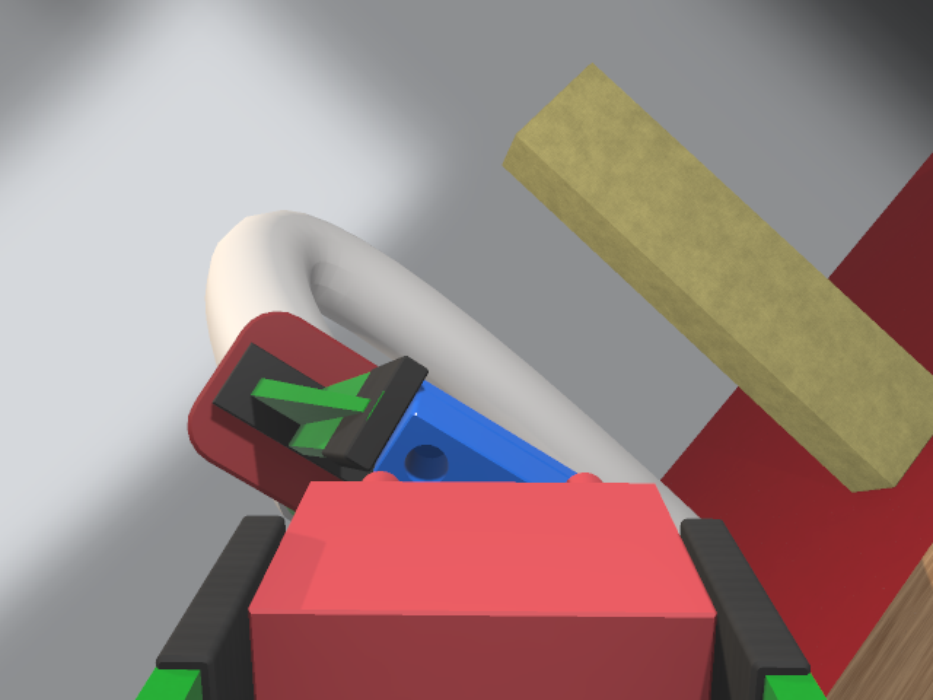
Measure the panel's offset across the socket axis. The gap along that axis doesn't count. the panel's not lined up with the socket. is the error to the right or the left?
to the left
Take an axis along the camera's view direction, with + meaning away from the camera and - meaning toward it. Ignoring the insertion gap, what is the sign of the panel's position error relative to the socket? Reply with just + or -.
-
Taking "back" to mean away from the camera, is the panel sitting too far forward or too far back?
too far forward
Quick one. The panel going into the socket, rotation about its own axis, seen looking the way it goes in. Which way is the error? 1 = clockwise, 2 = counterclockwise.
2
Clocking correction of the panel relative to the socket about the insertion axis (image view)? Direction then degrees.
CW 32.4 deg
